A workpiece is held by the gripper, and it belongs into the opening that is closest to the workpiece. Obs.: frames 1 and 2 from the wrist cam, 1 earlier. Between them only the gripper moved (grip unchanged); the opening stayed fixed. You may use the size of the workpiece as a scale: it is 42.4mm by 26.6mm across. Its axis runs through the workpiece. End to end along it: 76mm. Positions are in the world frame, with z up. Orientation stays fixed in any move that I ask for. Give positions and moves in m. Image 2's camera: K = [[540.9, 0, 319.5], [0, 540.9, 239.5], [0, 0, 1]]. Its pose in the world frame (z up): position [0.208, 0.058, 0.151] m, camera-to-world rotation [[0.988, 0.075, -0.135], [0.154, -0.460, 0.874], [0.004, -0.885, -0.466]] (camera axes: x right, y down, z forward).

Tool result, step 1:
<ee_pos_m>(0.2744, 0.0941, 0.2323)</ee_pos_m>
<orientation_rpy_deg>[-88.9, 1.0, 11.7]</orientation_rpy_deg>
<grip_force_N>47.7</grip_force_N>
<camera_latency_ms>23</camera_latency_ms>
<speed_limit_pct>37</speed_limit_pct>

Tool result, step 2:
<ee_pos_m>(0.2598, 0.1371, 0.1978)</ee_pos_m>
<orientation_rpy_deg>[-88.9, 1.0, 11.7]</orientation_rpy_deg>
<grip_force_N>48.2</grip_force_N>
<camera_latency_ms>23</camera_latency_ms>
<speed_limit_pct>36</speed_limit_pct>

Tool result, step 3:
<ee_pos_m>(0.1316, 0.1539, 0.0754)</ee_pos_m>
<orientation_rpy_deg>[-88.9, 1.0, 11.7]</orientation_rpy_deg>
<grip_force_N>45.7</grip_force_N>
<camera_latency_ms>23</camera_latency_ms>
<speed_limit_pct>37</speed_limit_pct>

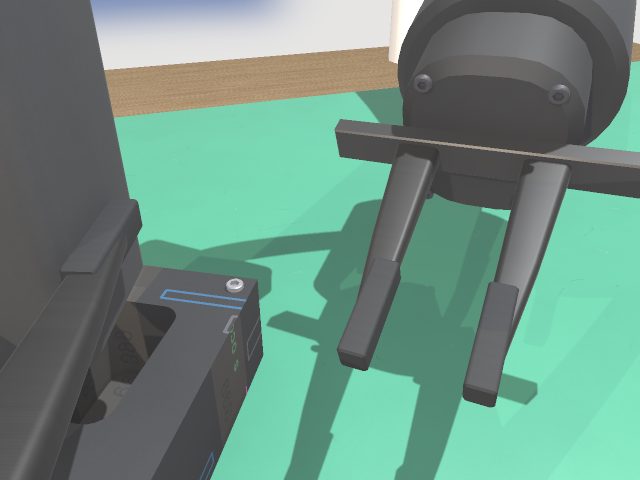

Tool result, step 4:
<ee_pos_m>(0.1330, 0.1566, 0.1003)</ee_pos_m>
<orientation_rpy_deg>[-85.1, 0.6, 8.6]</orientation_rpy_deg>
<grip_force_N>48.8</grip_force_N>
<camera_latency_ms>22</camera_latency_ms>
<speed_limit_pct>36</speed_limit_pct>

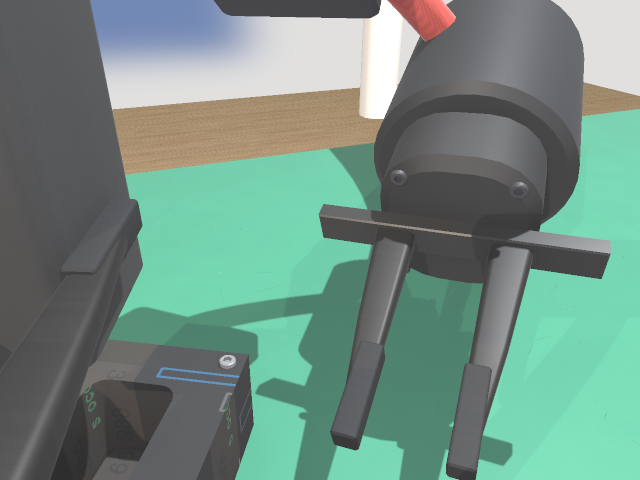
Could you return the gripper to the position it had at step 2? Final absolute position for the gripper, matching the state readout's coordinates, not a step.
(0.2598, 0.1371, 0.1978)
